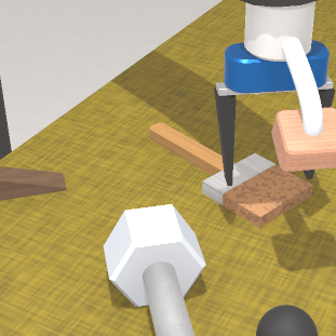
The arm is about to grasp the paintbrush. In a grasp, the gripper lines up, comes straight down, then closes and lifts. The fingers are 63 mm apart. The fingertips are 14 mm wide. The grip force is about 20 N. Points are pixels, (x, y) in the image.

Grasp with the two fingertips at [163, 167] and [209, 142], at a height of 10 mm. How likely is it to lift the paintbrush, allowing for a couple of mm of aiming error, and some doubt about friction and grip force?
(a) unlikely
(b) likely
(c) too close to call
c
